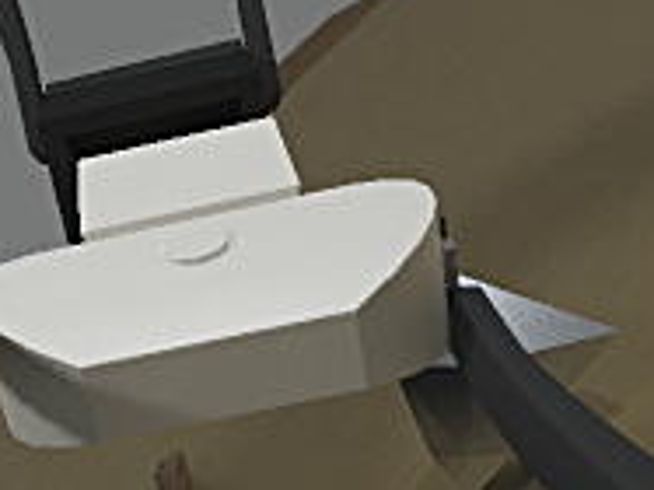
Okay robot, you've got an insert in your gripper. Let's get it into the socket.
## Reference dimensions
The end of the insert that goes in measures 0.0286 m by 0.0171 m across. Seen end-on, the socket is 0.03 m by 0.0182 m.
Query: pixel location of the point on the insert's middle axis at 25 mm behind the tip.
(201, 267)
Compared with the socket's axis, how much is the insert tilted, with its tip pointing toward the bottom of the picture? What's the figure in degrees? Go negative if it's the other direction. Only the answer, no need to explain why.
-9
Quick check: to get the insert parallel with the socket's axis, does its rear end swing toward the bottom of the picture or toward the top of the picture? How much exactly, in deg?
9 degrees up
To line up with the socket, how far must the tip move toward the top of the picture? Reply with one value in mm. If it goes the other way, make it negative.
-3
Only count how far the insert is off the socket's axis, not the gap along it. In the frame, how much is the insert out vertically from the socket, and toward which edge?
3 mm, toward the top edge
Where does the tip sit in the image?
(185, 188)
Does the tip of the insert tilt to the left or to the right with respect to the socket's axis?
Left
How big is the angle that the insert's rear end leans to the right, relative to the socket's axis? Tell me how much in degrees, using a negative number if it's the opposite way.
2
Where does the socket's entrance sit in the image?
(164, 170)
